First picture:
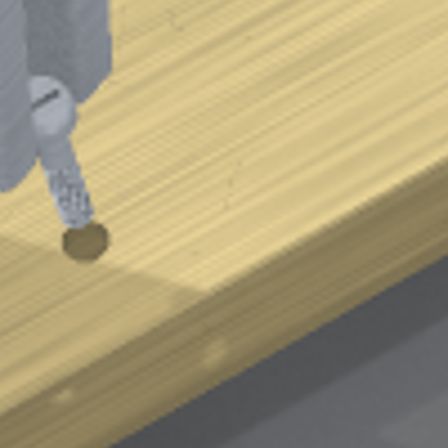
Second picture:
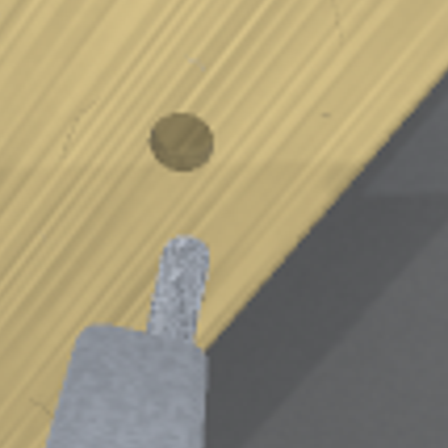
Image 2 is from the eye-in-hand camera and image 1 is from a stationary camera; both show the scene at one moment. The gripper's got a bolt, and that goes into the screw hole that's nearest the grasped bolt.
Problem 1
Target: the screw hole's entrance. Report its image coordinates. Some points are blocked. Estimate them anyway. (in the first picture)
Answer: (85, 241)
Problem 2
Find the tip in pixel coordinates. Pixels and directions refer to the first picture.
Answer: (76, 213)
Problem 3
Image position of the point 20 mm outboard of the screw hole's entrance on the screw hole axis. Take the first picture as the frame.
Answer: (64, 122)
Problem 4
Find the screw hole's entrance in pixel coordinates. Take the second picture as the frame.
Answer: (181, 142)
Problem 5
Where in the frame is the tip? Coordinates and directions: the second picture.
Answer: (186, 254)
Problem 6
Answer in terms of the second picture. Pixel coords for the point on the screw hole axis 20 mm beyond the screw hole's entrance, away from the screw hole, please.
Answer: (144, 299)
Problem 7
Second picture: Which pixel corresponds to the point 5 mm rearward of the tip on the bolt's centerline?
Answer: (176, 302)
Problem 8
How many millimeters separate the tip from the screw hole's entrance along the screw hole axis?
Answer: 9.8 mm
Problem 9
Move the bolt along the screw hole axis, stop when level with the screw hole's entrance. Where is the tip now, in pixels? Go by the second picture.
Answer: (202, 180)
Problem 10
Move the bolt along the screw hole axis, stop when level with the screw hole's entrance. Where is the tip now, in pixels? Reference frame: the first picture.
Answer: (87, 270)
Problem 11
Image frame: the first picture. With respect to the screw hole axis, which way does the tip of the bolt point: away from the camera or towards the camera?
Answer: Away
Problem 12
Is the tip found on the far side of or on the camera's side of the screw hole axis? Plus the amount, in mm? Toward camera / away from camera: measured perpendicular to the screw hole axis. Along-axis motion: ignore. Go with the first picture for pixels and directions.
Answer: 3.0 mm to the camera's side
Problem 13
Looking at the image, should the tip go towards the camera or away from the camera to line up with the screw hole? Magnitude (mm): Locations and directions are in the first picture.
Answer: 3.0 mm away
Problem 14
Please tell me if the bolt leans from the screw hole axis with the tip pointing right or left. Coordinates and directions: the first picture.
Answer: Right
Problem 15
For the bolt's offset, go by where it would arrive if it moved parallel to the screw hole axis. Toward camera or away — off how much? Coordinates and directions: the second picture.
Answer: 2.3 mm away from the camera.
